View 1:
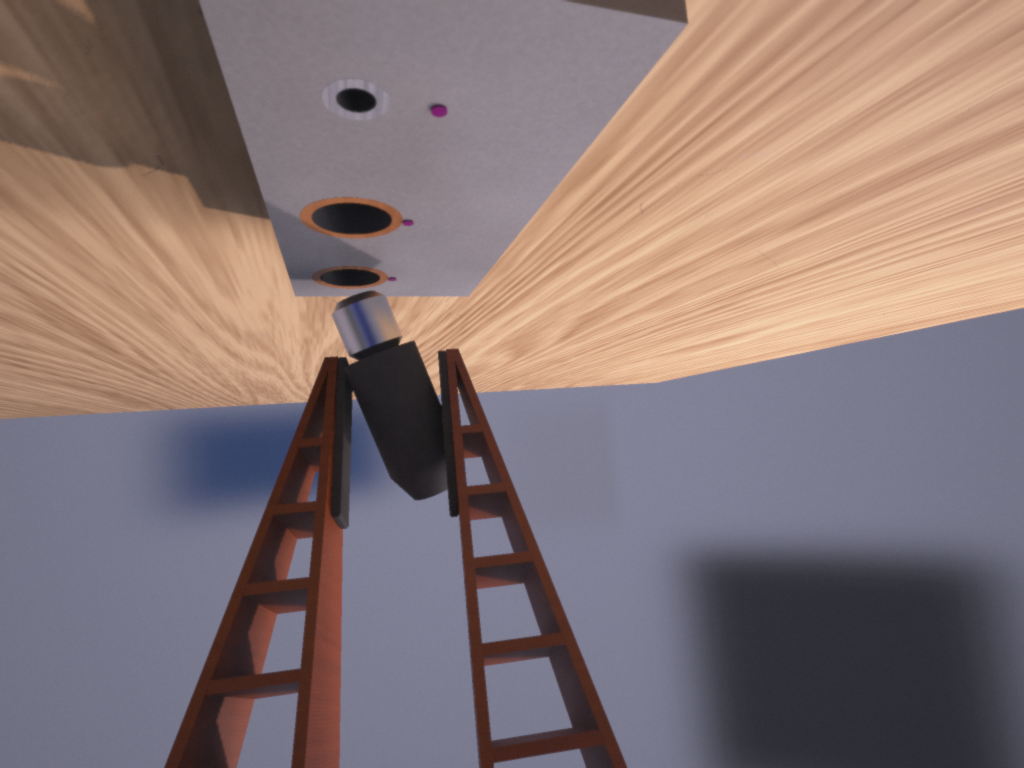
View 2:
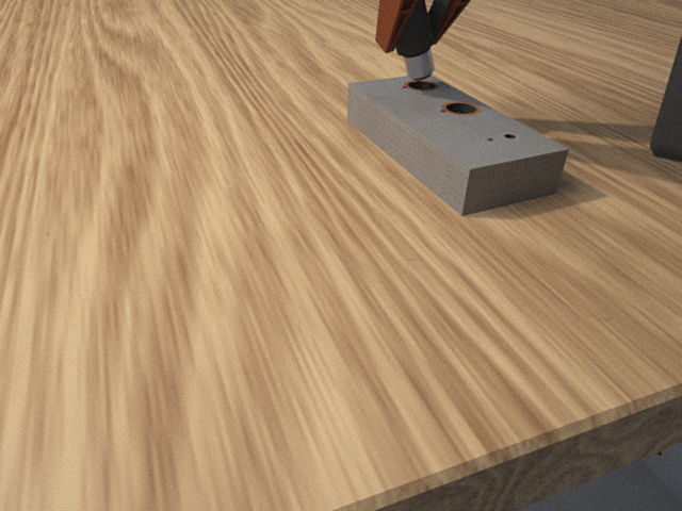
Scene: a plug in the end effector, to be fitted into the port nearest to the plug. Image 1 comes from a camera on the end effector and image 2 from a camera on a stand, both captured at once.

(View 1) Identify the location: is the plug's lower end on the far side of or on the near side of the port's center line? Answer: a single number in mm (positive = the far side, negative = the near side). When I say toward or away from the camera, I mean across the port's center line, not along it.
-1

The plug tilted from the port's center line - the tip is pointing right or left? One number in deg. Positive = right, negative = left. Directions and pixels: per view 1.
-19

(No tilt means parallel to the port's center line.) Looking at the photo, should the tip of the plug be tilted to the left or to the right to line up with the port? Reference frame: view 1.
To the right.

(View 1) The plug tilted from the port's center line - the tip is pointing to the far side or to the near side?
near side
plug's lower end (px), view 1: [355, 297]
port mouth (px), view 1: [350, 278]
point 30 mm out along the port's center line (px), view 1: [358, 406]
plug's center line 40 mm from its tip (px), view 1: [421, 455]
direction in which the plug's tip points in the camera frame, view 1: [-0.37, -0.93, -0.10]
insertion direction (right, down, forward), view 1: [-0.09, -0.99, 0.10]
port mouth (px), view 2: [421, 85]
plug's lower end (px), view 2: [422, 75]
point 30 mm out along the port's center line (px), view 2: [428, 19]
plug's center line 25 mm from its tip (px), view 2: [409, 23]
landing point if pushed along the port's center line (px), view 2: [421, 86]
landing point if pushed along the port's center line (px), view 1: [354, 276]

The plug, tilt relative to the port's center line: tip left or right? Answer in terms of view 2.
right

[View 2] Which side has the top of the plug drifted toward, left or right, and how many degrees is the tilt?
Left, 19°
